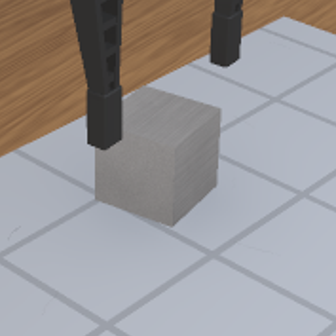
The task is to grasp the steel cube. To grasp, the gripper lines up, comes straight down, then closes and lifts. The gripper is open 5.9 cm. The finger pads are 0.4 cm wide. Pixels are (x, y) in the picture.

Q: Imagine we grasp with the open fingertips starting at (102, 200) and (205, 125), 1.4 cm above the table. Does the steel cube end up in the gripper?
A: Yes.
